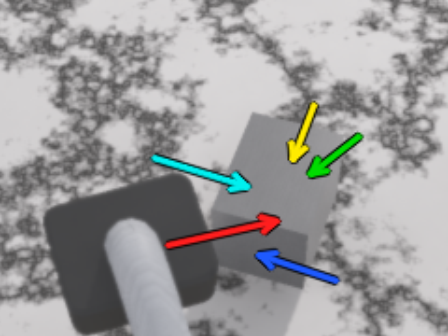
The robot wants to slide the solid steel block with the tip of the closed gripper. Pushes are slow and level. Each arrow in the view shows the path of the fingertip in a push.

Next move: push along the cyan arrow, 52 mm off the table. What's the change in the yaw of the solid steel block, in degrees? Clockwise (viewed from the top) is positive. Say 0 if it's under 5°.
-30
